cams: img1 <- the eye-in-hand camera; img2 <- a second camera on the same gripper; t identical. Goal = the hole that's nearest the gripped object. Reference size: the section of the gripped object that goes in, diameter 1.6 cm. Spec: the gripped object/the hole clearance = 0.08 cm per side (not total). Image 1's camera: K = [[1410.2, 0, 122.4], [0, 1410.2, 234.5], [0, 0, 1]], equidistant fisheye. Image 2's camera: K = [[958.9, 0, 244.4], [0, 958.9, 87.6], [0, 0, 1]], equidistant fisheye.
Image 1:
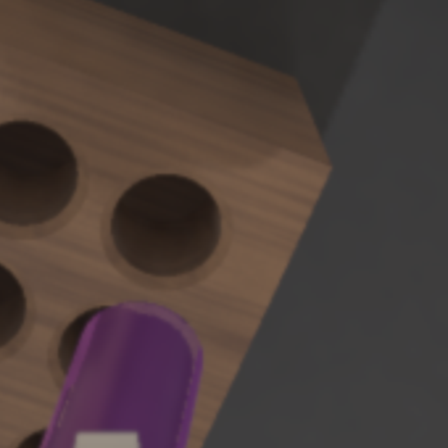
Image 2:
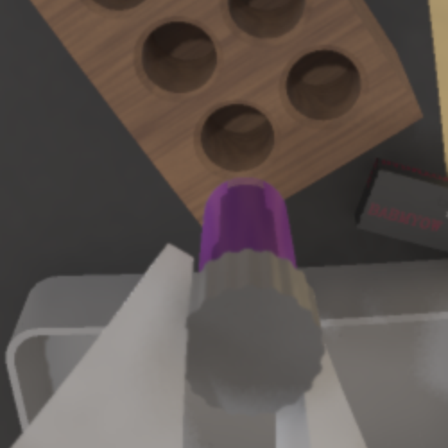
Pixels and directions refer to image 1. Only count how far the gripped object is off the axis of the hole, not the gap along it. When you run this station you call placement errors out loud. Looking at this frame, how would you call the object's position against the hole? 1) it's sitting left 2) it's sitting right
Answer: 1
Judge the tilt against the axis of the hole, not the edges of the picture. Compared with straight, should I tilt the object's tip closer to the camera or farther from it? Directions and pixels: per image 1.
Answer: Farther from the camera.
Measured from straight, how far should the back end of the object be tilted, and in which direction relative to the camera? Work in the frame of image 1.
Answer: 4°, toward the camera
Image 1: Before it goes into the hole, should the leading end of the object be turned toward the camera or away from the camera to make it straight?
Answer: away
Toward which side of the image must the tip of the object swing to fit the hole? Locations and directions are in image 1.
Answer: Left
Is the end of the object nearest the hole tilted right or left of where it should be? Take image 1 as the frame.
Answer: right
